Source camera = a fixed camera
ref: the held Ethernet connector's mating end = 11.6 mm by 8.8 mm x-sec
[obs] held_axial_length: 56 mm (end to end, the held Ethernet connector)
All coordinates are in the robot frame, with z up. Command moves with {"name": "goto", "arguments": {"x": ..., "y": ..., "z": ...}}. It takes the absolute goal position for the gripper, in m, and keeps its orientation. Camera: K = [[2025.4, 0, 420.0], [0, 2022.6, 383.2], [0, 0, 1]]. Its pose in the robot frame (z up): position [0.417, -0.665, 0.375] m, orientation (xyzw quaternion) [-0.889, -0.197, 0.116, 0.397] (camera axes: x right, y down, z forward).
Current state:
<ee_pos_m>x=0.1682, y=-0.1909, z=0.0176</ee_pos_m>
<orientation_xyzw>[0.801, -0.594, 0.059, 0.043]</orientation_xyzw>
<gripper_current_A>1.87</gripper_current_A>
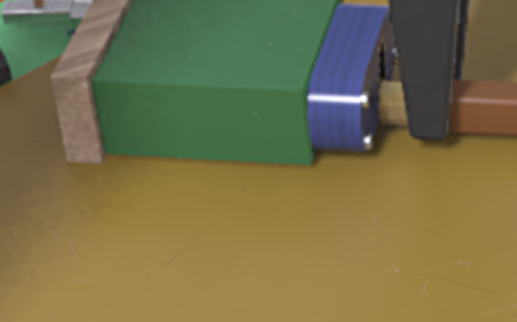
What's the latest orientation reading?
[0.801, -0.594, 0.059, 0.043]

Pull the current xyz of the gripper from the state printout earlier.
x=0.1682, y=-0.1909, z=0.0176
